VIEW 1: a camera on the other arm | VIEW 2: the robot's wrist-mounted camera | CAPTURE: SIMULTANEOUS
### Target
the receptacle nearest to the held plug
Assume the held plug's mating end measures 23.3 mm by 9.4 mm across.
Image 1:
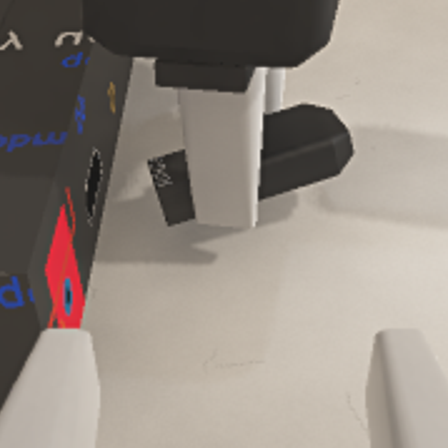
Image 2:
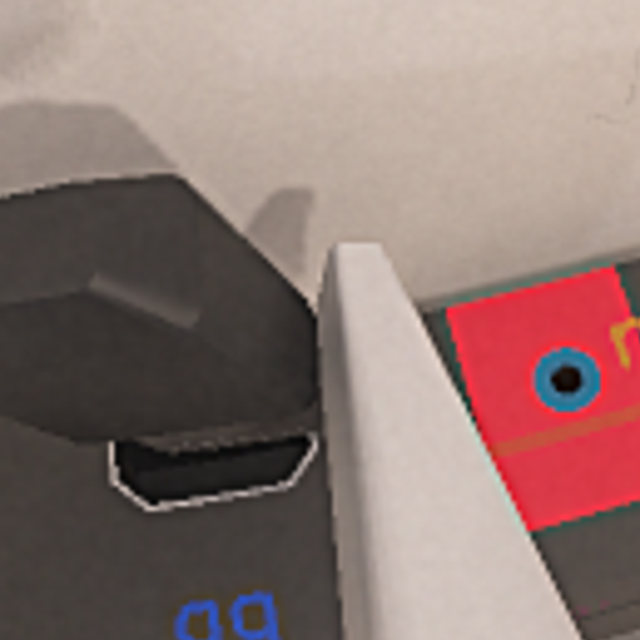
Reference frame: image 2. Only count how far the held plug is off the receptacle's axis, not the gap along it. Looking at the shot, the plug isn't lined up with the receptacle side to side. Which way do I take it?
Left
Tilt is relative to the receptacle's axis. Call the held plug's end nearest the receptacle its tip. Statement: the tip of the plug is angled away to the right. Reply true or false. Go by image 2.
true
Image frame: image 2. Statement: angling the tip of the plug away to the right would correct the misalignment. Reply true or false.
false
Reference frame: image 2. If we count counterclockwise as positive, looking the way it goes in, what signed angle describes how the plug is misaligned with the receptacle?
-6°
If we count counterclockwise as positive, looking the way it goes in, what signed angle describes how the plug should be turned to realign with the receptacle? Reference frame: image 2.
6°
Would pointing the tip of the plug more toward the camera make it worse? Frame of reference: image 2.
No
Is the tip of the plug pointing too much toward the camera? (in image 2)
No
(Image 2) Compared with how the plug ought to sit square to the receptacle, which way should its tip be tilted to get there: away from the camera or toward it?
Toward it
